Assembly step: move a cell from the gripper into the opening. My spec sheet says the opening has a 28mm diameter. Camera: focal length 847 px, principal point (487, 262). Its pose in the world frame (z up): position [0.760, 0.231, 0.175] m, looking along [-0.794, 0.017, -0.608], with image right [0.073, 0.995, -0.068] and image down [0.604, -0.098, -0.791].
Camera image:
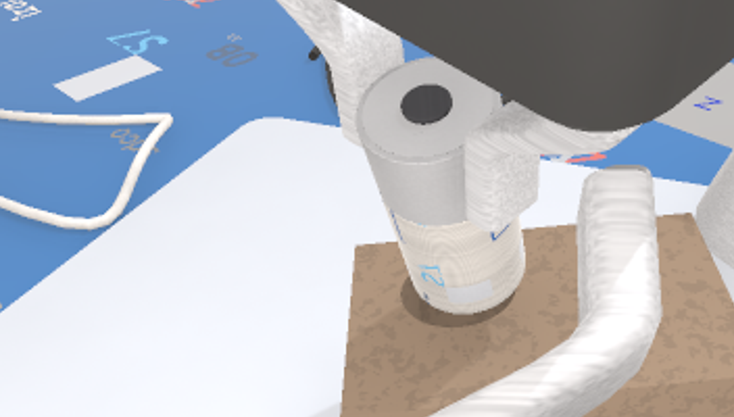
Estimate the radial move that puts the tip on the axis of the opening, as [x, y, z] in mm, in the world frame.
[-8.7, -3.1, 0.0]
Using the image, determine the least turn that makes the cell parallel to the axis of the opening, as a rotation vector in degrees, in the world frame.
[-5, -18, 0]
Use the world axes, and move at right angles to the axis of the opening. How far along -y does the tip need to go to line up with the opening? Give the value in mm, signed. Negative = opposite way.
3.1
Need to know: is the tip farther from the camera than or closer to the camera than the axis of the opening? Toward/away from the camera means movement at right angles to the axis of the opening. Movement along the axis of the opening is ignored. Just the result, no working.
Closer
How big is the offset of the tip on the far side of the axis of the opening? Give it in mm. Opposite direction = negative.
-8.8
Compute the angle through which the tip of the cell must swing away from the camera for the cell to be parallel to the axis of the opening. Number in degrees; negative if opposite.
-18
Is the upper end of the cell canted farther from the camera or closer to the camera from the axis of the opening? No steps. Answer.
Closer
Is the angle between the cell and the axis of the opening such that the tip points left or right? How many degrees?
Right, 5°
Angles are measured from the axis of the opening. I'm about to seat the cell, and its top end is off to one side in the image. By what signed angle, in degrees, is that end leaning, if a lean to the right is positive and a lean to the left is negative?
-5°
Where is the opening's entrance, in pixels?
(458, 288)
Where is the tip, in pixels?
(468, 264)
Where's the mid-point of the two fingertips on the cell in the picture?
(437, 170)
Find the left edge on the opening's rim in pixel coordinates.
(400, 295)
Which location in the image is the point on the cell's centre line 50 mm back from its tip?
(427, 106)
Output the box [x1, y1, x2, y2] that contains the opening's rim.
[401, 253, 515, 327]
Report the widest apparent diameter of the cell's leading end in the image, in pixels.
116 px
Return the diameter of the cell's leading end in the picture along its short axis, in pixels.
94 px
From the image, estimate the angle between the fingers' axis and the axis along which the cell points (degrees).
10°
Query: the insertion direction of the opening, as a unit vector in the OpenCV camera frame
[0.07, 0.79, 0.61]
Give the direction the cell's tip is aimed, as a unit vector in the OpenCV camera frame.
[0.12, 0.56, 0.82]
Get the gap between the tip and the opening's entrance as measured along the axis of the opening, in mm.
13.7 mm
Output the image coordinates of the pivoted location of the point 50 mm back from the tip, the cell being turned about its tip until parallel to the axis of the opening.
(446, 54)
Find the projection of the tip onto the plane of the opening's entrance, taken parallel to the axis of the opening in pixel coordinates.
(472, 310)
